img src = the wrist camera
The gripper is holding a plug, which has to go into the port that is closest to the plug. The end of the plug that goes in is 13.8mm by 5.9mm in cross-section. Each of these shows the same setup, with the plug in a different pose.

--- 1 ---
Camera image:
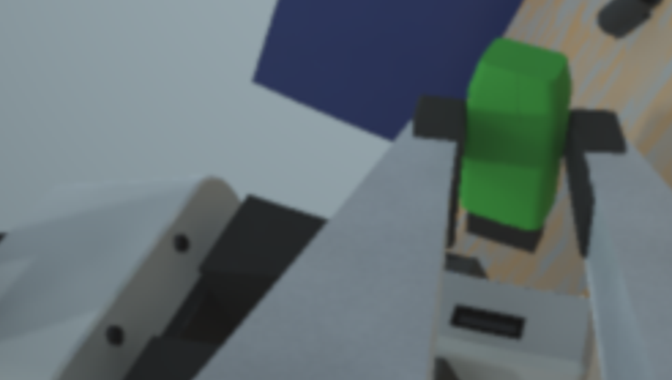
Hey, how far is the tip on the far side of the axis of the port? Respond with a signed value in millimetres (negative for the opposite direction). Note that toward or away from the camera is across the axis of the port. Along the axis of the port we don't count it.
6

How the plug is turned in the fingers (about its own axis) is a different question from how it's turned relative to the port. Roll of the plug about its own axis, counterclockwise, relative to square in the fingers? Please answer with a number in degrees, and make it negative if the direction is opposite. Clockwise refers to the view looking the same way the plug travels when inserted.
-19

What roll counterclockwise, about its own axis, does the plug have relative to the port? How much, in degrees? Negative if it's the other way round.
-9

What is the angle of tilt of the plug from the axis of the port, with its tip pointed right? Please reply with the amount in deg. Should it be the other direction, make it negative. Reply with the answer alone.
0

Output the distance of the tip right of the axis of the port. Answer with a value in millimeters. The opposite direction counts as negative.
1

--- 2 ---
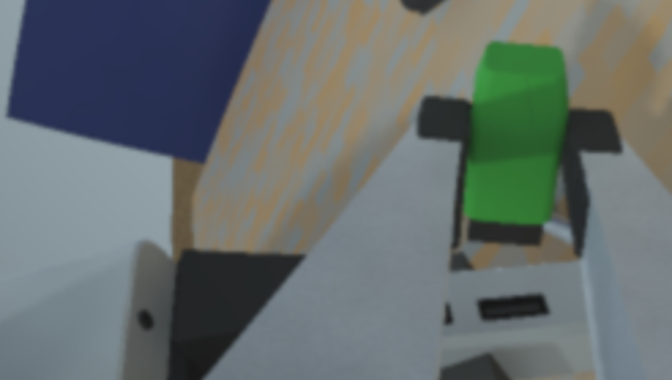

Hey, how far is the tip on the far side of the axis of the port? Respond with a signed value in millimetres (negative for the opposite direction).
-1

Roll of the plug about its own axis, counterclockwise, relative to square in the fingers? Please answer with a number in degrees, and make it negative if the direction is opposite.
0

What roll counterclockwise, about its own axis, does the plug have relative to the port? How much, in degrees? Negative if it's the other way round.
-13

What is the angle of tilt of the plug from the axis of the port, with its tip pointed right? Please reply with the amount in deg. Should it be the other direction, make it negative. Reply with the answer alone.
0

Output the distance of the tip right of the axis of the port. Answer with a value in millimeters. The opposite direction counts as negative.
-3

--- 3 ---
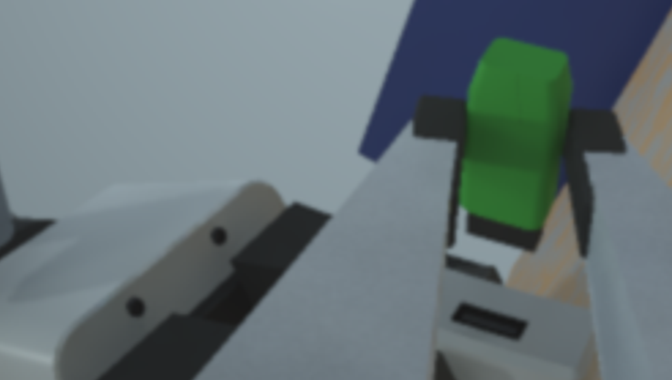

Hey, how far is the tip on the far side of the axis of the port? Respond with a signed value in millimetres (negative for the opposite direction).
5

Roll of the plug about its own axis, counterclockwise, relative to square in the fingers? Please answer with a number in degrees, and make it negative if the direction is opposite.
-17

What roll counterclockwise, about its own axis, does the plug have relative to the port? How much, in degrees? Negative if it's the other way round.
2

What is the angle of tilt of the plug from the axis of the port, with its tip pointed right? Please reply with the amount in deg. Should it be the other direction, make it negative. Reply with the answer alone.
-1

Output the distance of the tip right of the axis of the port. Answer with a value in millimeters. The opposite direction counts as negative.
1

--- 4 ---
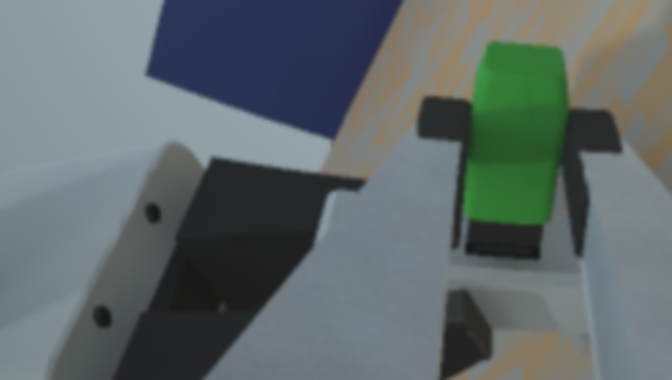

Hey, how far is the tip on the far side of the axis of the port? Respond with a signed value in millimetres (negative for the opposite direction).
0

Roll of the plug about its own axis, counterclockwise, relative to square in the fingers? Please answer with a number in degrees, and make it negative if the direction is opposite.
0

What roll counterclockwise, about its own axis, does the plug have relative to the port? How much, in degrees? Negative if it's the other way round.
0

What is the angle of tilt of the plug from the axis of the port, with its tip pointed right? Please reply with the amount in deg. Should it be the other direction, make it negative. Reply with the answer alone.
0

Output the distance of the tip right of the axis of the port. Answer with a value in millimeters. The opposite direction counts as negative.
0

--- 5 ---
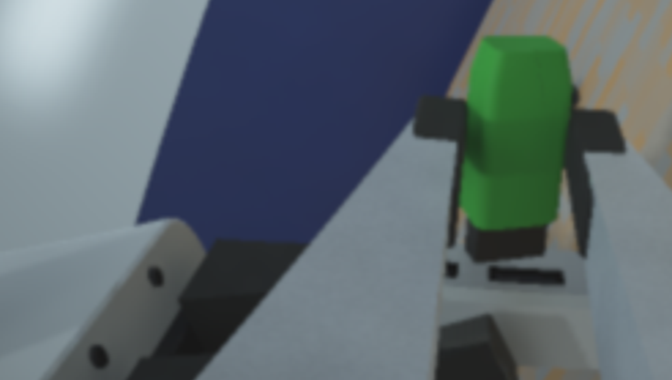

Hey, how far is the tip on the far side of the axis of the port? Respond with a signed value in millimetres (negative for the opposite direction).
-3

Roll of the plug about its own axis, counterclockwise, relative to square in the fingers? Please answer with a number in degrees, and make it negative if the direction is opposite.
21

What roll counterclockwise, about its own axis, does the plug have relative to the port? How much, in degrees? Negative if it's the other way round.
21

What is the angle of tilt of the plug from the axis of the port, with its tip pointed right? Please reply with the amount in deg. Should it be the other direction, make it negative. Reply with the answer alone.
0

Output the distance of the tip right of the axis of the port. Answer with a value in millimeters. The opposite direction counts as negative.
-4

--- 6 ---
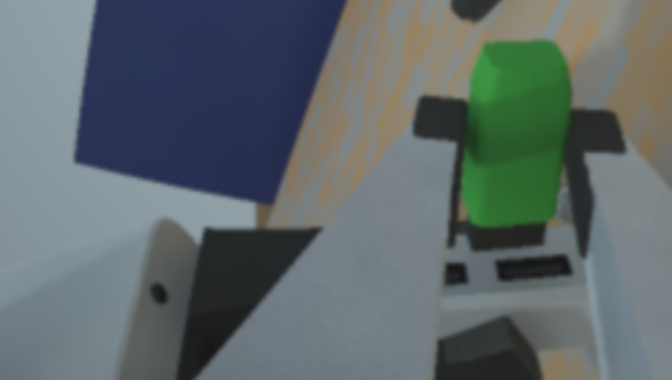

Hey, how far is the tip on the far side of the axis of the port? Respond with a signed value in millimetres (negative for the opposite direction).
1

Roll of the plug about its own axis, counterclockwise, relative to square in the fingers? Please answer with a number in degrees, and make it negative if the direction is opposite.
15

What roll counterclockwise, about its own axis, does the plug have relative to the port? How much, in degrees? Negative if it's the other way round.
6

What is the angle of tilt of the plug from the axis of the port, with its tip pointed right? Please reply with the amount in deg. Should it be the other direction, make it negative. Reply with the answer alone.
-4

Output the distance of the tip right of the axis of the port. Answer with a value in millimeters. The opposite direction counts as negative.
-6

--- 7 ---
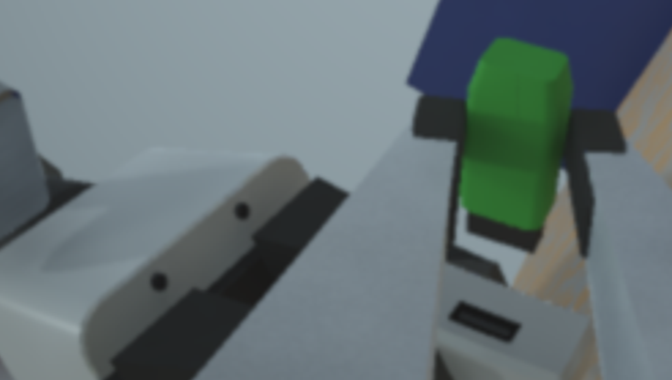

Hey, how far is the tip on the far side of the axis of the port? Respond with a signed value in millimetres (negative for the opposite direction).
1

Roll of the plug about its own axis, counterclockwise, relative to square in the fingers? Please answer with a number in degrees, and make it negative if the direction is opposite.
-20

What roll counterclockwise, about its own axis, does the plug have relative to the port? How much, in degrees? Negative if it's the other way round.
3

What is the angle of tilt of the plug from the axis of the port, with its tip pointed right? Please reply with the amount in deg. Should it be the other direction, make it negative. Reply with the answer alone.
0

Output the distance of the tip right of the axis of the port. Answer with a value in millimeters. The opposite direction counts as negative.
2

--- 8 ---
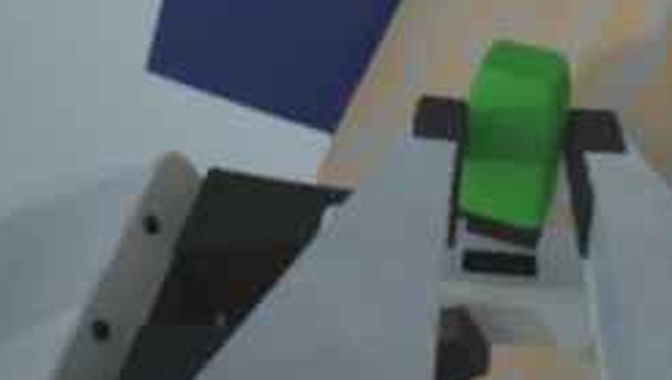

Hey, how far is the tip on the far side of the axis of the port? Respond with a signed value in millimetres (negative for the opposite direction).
3

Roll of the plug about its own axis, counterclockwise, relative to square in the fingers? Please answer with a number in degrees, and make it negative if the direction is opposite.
-16

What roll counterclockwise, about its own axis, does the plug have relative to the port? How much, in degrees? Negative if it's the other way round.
-16

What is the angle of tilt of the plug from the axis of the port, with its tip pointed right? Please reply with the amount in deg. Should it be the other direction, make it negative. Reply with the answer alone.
0

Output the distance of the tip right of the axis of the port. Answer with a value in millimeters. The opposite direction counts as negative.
0
